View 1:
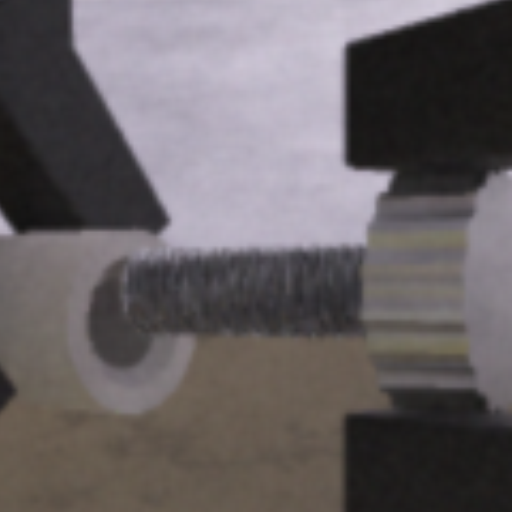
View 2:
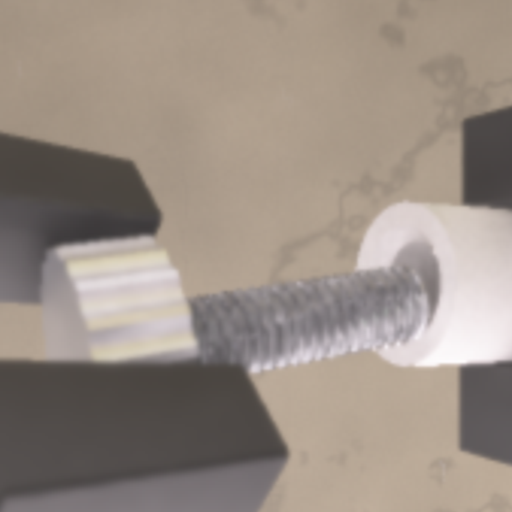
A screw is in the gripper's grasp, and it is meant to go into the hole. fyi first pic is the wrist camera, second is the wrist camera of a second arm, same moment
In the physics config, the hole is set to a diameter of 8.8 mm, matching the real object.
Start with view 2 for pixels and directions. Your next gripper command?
Swing the screw's back end 9 degrees toward the top of the picture and 7 degrees nearer to the camera, pivoting on its leading end. Shift the screw 1.9 mm toward the top of the picture and 1.9 mm further from the camera. Then push it straight in.
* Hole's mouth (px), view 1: (135, 321)
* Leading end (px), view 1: (143, 291)
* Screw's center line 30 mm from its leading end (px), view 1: (465, 290)
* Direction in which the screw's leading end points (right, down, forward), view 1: [-0.87, 0.00, 0.50]
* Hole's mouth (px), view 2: (402, 283)
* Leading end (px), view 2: (407, 302)
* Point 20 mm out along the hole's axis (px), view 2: (225, 281)
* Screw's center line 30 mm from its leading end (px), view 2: (105, 356)
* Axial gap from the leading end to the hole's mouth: 0.8 mm
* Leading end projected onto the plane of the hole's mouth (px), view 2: (414, 302)
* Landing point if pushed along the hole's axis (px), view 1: (137, 291)
